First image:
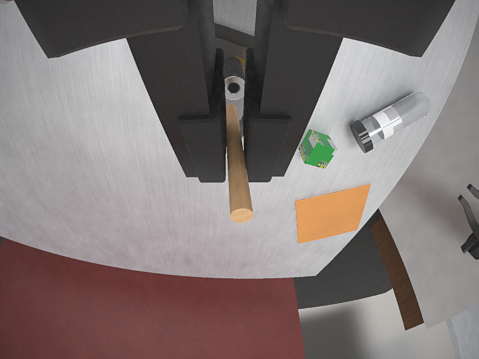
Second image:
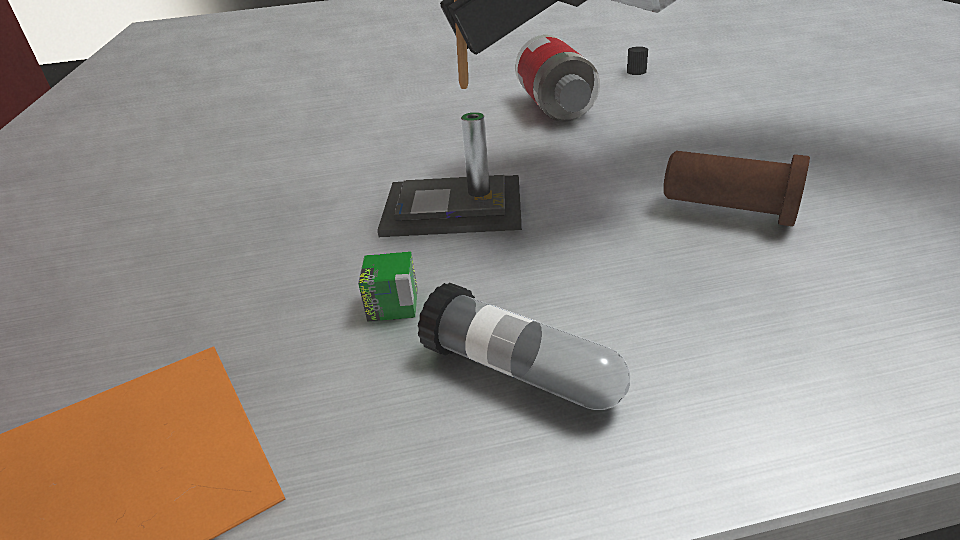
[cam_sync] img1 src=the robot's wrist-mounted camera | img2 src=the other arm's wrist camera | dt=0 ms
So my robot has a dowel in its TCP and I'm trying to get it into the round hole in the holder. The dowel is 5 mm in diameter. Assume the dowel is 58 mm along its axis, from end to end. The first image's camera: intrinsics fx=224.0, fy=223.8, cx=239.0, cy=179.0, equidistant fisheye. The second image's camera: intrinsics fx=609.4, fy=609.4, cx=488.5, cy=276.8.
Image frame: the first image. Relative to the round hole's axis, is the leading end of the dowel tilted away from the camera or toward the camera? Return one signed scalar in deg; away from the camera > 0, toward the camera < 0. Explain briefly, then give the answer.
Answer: If it were straight, the dowel would be seen about 25° from end-on
It's seen about 23° from end-on
Its back end leans 25 - 23 = 2° toward the camera, so its leading end points away from the camera
Answer: 2
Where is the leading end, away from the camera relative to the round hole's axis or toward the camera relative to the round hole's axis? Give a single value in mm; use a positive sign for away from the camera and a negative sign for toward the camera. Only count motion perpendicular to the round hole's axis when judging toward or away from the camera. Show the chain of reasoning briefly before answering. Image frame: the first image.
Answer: The first image: leading end at (230, 106), round hole at (233, 88)
The second image: leading end at (464, 87), round hole at (472, 116)
Let g be the gap along the axis, d the offset away from the first image's camera, and s the offset to the right in the first image
s ≈ -1.7 mm
In the first image it looks 7.7 mm out along the axis: 0.35 g + 0.94 d + 0.02 s = 7.7
In the second image it looks 14.3 mm out along the axis: 0.94 g - 0.11 d - 0.33 s = 14.3
Solving: g = 14.9 mm, d = 2.7 mm
Answer: 2.7
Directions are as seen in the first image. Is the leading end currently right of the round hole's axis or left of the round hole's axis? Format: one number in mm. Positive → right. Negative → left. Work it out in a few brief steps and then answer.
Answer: Leading end at (230, 106), round hole at (233, 88)
Gap along the axis ≈ 15.0 mm
Pushed straight in, it lands at (230, 93)
Its miss has a component of 3.7 px left
Scale that way ≈ 2.11 px/mm
Offset = 3.7 / 2.11 = 1.8 mm
Answer: -1.8
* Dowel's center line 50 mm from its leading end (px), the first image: (239, 190)
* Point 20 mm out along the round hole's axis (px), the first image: (234, 105)
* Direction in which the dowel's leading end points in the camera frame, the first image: [-0.07, -0.67, 0.74]
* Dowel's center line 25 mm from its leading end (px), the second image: (461, 36)
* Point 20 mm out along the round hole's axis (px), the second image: (469, 77)
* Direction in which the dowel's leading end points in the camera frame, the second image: [0.03, 0.81, 0.59]
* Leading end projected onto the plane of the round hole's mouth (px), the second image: (466, 116)
